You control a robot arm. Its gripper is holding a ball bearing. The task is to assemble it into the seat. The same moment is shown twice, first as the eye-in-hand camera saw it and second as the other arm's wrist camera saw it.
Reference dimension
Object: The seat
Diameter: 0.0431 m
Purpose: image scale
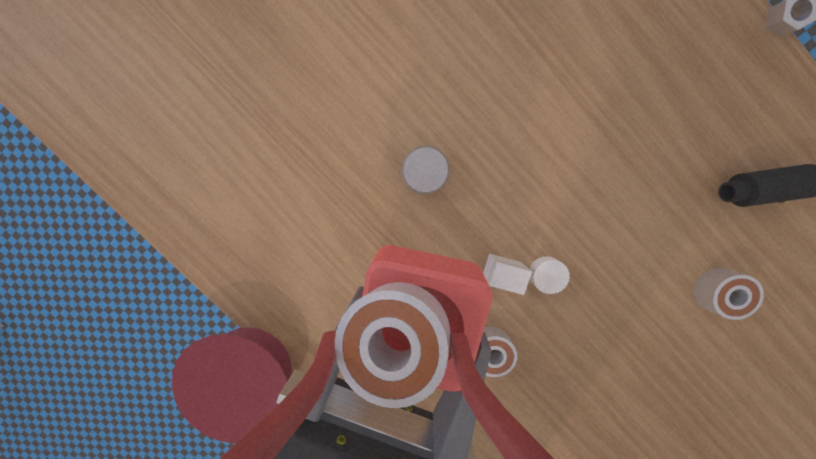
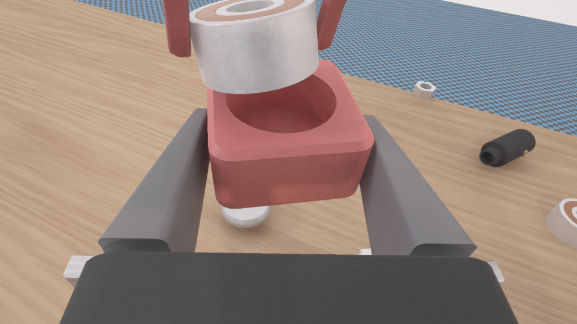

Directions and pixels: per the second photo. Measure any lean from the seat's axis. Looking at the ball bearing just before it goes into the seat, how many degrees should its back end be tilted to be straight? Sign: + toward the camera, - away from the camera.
+11°
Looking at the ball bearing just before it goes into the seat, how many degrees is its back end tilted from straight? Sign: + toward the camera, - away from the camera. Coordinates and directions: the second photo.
-11°
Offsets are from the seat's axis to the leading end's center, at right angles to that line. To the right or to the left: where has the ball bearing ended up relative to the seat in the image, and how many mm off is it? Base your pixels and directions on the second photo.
To the left, 8.3 mm
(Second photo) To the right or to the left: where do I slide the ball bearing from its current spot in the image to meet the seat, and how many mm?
To the right, 8.3 mm
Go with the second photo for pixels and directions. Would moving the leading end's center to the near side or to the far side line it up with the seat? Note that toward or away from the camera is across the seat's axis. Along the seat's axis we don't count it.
near side
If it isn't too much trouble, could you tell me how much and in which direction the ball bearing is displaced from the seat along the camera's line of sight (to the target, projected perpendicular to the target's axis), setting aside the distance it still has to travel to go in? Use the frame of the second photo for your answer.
1.8 mm away from the camera
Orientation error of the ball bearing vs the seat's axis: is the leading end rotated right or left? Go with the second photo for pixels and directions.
right
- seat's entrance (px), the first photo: x=417, y=329
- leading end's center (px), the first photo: x=400, y=332
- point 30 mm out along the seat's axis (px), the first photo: x=415, y=371
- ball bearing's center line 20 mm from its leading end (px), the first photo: x=390, y=347
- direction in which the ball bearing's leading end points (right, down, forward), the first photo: [0.18, 0.03, 0.98]
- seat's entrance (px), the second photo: x=281, y=96
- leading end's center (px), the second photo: x=260, y=68
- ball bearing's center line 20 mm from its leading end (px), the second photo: x=250, y=10
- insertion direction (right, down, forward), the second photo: [-0.07, 0.69, 0.72]
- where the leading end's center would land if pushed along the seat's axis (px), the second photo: x=260, y=92
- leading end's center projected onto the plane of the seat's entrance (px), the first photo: x=402, y=319
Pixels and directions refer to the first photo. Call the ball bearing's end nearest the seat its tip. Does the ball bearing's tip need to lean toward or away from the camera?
It needs to lean toward the camera.
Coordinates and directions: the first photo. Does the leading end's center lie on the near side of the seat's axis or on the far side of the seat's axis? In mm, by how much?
near side, 3.9 mm
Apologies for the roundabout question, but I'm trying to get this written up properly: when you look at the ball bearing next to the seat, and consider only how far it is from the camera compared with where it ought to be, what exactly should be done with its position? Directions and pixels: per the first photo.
Move it farther from the camera
